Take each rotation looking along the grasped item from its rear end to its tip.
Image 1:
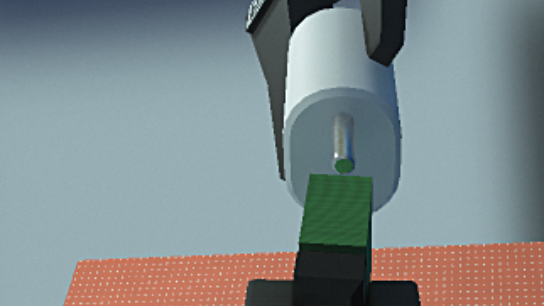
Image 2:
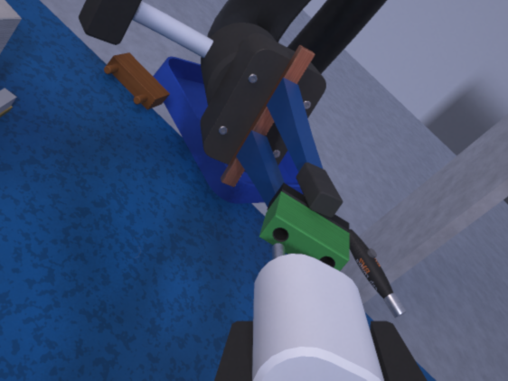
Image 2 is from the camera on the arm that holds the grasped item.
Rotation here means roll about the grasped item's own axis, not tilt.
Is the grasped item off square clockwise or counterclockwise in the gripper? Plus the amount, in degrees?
clockwise, 31°
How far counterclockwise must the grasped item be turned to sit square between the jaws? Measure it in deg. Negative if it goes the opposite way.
+31
